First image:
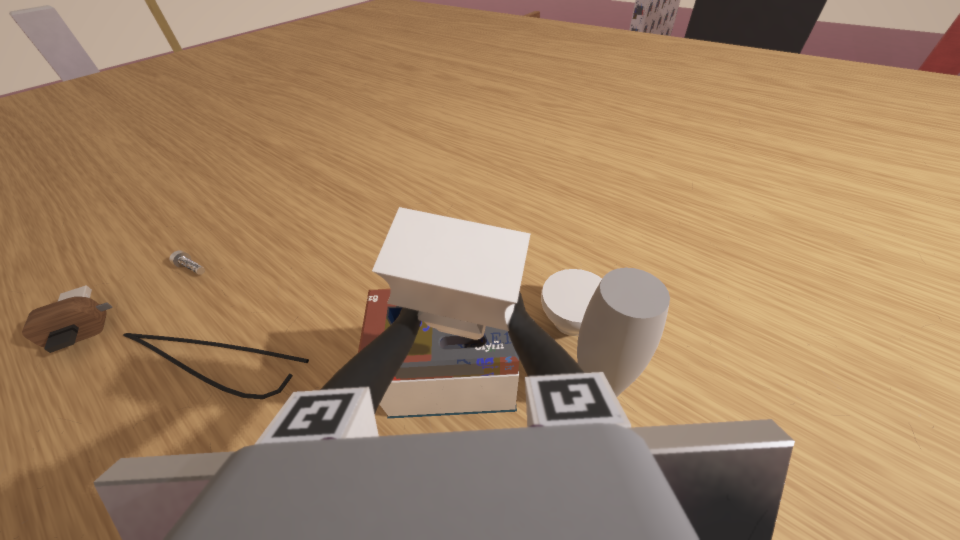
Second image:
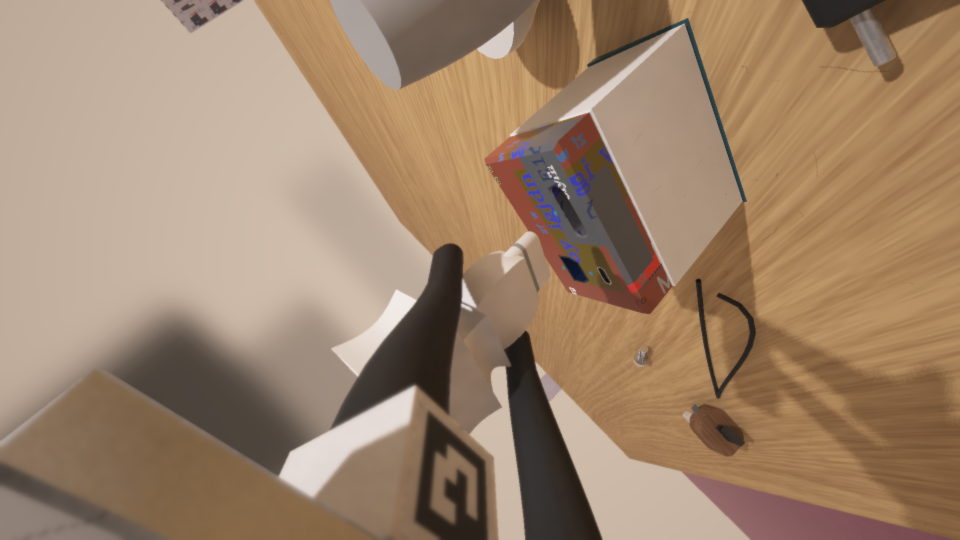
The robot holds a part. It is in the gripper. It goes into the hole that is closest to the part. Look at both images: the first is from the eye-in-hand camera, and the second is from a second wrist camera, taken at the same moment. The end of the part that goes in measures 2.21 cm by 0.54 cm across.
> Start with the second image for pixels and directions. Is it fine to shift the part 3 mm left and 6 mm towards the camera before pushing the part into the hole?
No. That move goes the wrong way. Tilt the part's rear end 9.1° away from the camera, pivoting on its tip. Roll it 15.3° counterclockwise, as seen from its rear end. Move the part 3 mm left and 6 mm away from the camera. Then guide it straight in.
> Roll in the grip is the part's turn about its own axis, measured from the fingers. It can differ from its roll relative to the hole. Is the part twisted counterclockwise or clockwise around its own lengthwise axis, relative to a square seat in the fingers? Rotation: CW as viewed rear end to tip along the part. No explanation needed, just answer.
Clockwise
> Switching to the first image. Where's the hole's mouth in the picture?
[462, 341]
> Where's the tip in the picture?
[459, 330]
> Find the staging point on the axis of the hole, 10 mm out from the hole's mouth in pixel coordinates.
[461, 331]
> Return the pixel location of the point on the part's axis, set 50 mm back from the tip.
[455, 280]
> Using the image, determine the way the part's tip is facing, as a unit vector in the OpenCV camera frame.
[-0.02, 0.49, 0.87]
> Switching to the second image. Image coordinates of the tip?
[538, 255]
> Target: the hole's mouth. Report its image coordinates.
[568, 212]
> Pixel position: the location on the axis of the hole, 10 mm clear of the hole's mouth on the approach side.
[551, 229]
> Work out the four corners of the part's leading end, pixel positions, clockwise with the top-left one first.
[525, 230], [537, 233], [551, 278], [540, 274]
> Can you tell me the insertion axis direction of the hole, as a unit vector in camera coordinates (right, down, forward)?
[0.69, -0.67, 0.27]
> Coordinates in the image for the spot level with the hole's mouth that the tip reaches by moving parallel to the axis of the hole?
[580, 212]
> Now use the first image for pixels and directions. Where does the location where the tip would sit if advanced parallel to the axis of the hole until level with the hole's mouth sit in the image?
[462, 352]
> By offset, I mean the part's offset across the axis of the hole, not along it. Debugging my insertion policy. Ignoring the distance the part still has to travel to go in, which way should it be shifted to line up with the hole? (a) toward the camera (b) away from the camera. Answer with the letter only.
b
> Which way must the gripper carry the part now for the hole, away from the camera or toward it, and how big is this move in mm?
Away from the camera, 6 mm.
